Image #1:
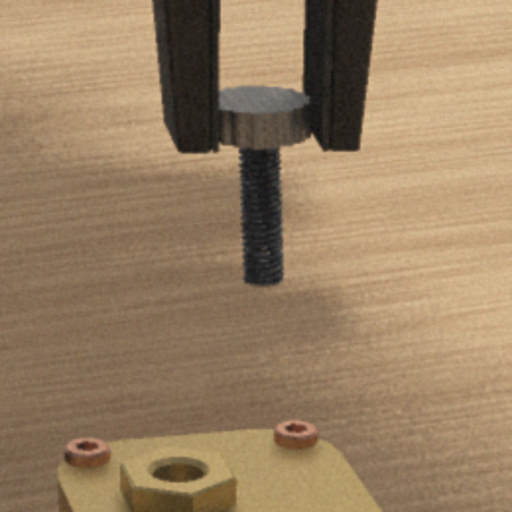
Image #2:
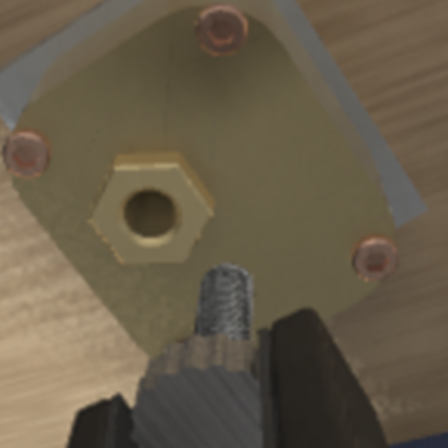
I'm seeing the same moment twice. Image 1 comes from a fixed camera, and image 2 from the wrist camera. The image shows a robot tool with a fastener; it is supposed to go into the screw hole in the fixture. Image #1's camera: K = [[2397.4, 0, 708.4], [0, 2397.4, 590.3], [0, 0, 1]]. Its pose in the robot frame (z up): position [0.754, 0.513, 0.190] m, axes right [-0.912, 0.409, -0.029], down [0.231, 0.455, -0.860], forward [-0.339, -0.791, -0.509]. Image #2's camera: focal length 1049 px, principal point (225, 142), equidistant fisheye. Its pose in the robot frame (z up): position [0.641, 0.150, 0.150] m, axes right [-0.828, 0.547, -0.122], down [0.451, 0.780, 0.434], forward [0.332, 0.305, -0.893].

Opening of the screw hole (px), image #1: (178, 469)
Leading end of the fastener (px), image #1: (263, 280)
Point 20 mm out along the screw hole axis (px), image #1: (177, 342)
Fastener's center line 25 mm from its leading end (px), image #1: (258, 108)
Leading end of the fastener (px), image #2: (227, 286)
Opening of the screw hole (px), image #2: (149, 217)
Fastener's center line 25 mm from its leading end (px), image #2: (213, 423)
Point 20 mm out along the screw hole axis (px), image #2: (137, 289)
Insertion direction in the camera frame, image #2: [0.01, -0.37, 0.93]
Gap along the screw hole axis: 29.0 mm
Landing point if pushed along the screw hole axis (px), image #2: (228, 179)
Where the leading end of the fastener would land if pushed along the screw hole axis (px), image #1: (261, 465)

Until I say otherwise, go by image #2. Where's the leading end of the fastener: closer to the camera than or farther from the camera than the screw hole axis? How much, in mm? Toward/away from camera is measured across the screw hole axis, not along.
Closer, 6.6 mm

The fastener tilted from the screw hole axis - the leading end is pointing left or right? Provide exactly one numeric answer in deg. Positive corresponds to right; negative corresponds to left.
3

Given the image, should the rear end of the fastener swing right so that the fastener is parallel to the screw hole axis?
Yes

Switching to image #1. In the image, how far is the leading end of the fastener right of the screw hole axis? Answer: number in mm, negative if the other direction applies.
12.0

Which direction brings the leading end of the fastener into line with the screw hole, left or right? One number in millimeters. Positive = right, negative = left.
-12.0
